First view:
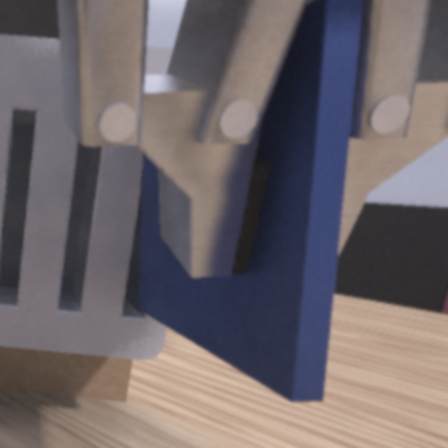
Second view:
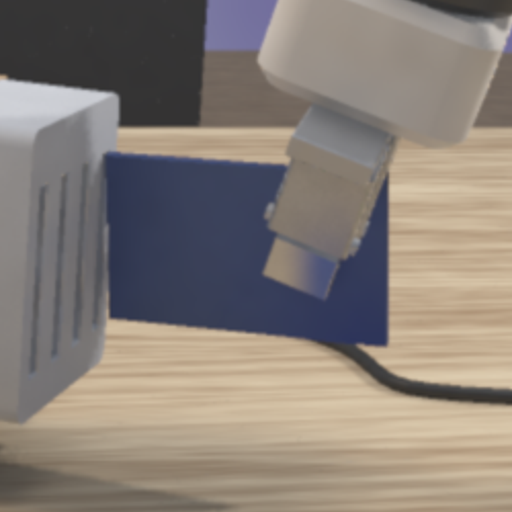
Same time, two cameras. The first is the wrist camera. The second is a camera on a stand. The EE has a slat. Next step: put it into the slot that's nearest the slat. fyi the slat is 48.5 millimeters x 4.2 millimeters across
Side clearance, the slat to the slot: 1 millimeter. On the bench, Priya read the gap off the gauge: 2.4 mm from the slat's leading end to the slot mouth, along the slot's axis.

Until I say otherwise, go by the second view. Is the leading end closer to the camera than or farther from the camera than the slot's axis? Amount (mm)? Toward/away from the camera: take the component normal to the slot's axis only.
Closer, 1.1 mm

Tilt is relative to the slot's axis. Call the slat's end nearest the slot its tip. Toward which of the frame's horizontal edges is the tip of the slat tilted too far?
Toward the bottom edge

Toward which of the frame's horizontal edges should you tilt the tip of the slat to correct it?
Toward the top edge

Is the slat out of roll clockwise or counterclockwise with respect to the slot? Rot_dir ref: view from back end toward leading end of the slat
Counterclockwise

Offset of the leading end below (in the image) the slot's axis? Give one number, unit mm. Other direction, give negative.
-1.8

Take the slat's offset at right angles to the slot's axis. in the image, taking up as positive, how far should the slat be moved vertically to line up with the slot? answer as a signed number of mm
-1.8 mm

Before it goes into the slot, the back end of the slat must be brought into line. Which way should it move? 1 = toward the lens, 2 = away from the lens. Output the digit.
1

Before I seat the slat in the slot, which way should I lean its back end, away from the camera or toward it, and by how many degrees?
Toward the camera, by 2 degrees.
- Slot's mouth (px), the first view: (148, 223)
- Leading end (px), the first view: (149, 215)
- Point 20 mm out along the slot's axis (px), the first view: (167, 228)
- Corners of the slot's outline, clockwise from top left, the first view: (152, 120), (176, 122), (144, 318), (122, 316)
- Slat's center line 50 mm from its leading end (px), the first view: (230, 213)
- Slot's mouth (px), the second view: (101, 240)
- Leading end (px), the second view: (109, 235)
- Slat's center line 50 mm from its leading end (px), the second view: (285, 251)
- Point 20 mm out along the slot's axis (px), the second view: (169, 251)
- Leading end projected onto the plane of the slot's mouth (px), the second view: (101, 234)
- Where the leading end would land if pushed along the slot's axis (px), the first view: (147, 215)

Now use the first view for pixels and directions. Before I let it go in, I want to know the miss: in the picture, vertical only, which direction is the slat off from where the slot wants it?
Up

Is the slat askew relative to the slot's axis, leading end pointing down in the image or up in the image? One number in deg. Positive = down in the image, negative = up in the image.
3

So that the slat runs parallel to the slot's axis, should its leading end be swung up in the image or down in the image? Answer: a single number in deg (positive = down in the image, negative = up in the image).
-3
